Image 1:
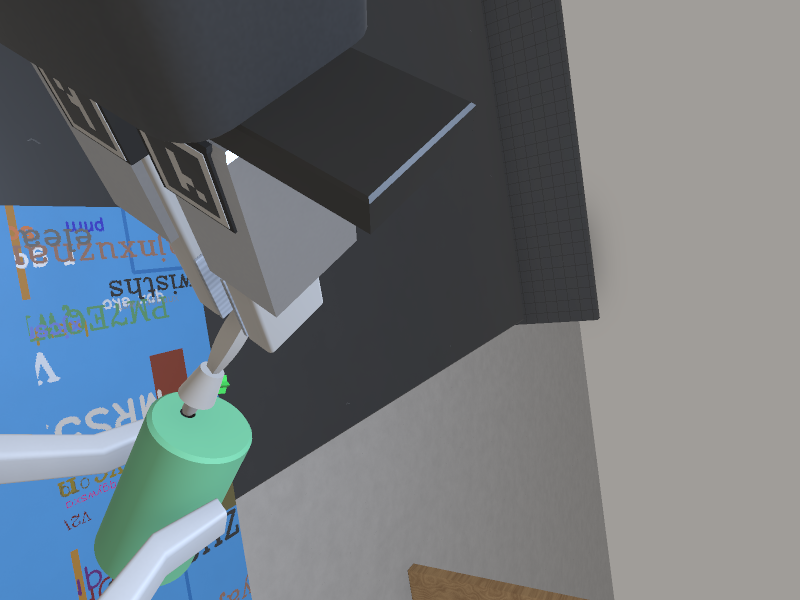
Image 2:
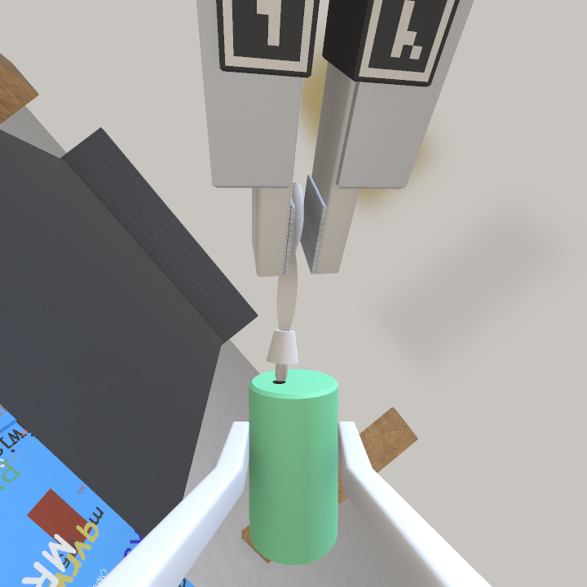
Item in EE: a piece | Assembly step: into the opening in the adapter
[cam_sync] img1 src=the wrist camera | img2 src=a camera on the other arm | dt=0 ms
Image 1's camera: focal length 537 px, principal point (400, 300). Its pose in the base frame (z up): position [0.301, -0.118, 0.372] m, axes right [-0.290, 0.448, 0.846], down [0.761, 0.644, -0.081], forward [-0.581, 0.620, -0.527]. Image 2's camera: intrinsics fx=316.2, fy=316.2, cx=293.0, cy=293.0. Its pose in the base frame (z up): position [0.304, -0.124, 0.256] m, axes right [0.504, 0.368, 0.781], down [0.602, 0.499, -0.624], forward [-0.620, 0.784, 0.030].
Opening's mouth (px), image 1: (188, 412)
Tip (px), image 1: (187, 412)
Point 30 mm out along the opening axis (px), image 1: (225, 327)
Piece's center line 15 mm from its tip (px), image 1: (210, 373)
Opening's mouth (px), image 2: (279, 381)
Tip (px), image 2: (280, 380)
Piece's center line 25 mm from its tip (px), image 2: (286, 304)
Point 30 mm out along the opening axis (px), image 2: (278, 291)
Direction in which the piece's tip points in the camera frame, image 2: [-0.07, 1.00, -0.03]
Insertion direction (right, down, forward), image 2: [0.00, 1.00, 0.03]
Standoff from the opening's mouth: 0.9 mm
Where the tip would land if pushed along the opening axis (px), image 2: (280, 382)
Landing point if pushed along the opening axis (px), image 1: (186, 414)

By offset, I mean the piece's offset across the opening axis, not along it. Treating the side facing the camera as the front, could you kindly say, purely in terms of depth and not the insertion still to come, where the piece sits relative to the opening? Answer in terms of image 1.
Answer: In front of it

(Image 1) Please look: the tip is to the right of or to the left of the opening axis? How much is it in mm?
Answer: 0.2 mm left

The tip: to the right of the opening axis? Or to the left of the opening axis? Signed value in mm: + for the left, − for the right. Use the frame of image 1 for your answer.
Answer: 0.2

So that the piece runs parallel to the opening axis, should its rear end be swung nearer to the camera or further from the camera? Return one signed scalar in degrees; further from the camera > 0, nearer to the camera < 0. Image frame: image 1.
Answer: 1

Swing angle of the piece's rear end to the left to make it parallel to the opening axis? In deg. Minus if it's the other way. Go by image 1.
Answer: 5
